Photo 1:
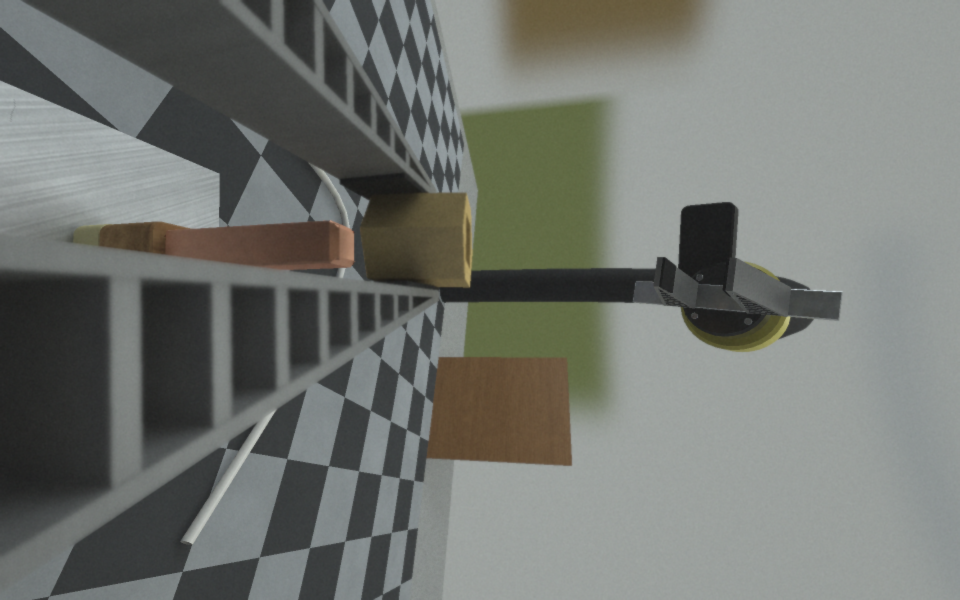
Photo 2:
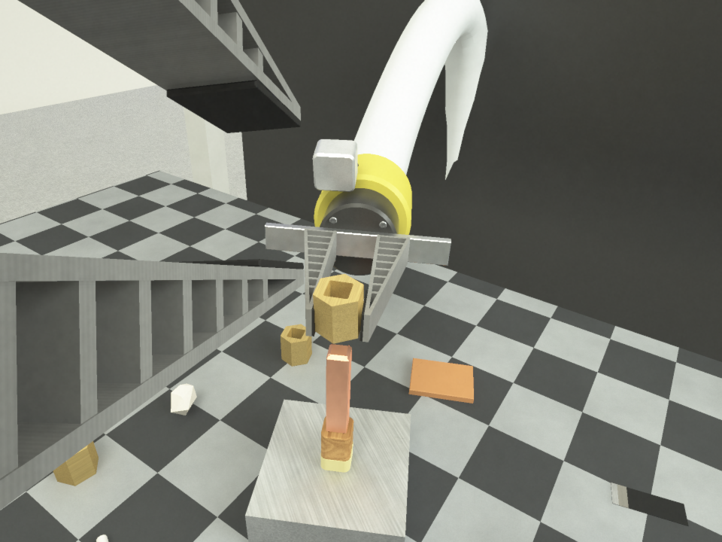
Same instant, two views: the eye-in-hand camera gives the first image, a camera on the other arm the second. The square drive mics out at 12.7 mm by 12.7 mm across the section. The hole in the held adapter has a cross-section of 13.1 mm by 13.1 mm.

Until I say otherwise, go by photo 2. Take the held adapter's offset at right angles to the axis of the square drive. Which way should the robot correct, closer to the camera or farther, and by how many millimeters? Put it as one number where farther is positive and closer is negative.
-5 mm
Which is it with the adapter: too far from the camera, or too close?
Too far from the camera, 5 mm.
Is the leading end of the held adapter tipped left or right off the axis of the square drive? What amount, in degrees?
right, 2°
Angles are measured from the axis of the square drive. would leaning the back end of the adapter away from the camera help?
yes
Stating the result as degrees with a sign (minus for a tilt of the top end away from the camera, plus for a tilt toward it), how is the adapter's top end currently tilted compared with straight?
+6°
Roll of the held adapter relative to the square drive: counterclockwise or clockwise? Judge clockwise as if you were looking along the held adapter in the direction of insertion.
clockwise
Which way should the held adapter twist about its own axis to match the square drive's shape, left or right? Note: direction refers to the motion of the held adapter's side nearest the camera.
right
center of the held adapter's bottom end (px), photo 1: [377, 242]
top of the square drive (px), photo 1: [346, 244]
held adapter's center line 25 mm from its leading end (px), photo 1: [463, 242]
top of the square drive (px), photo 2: [339, 350]
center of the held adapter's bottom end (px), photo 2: [339, 326]
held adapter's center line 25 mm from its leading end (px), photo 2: [338, 291]
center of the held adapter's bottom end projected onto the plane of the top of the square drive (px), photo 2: [339, 344]
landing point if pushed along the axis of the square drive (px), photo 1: [338, 244]
